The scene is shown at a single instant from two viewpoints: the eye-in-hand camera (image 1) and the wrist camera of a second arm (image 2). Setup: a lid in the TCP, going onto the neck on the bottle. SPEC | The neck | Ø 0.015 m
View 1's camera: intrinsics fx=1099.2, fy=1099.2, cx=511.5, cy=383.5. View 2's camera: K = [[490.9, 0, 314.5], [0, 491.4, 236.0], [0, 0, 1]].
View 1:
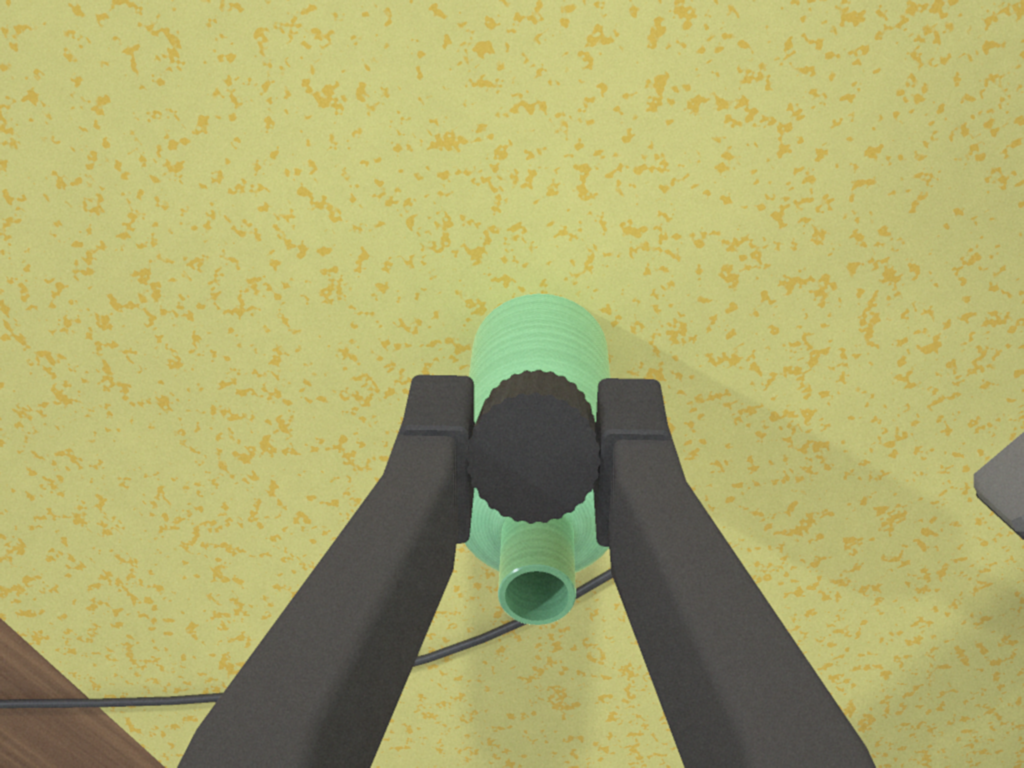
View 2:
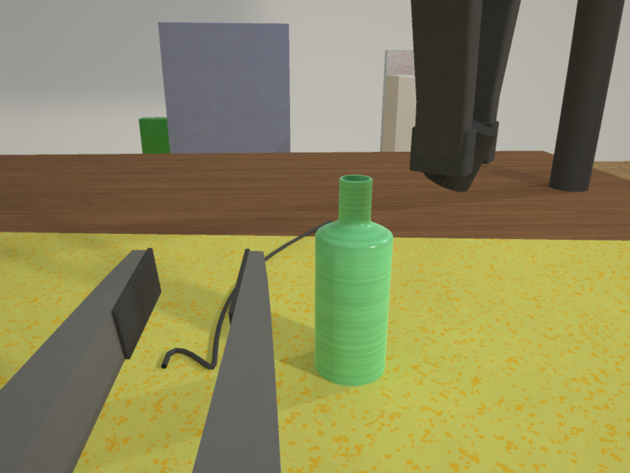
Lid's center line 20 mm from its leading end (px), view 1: [533, 452]

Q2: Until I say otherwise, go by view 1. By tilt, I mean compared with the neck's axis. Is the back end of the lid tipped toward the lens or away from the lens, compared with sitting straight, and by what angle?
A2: Toward the lens, 21°

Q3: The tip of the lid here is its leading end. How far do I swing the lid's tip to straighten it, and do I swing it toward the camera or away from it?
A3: 21°, toward the camera
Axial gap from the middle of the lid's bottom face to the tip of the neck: 4.8 mm

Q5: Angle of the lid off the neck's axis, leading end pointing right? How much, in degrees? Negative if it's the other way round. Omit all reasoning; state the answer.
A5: 1

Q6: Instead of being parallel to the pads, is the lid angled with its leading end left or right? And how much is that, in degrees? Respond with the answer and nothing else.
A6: Right, 1 degree
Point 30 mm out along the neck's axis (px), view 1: [535, 713]
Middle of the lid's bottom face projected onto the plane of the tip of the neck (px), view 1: [536, 412]
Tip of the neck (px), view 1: [536, 596]

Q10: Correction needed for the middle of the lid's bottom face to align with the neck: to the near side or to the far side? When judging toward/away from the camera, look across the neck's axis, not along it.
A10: Far side

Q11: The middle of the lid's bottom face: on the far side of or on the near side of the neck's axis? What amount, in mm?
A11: Near side, 41.2 mm
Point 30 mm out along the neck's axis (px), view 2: [358, 110]
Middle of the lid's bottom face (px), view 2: [445, 179]
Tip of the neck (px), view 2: [355, 178]
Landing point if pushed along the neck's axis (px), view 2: [444, 191]
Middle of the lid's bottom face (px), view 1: [536, 427]
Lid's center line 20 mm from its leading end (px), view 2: [467, 134]
